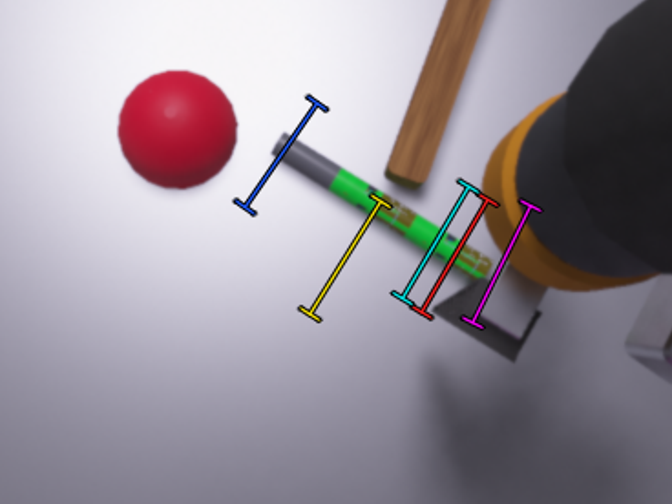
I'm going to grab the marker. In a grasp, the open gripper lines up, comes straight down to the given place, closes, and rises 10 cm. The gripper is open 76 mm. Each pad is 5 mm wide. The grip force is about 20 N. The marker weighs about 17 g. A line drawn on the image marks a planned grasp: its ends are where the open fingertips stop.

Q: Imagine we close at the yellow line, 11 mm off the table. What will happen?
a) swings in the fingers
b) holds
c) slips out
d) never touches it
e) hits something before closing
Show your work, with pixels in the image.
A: Open fingertips: [309, 314] and [380, 201]
Way in: a finger hits the marker at [385, 202].
Answer: e
